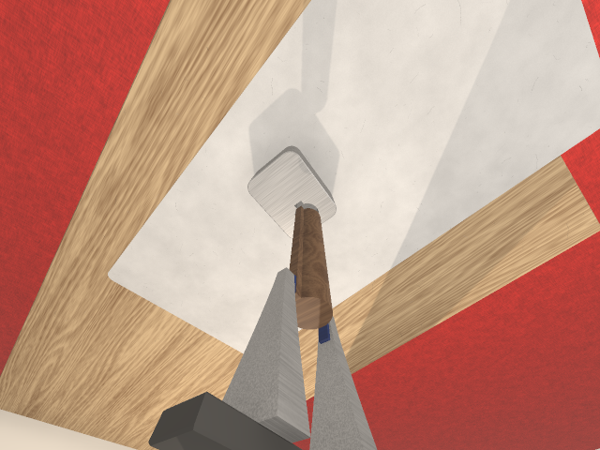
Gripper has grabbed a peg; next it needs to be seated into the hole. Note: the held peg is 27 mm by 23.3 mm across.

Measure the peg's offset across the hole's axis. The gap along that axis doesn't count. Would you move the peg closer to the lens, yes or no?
No

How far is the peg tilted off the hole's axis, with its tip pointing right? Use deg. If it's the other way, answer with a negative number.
1

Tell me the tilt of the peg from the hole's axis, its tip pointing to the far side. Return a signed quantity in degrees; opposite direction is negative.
0
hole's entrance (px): [307, 214]
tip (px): [308, 219]
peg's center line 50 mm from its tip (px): [308, 248]

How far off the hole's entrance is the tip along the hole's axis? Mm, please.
Can't tell exactly at this size: roughly 26 to 51 mm. A closer look would help.
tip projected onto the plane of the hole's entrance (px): [307, 206]
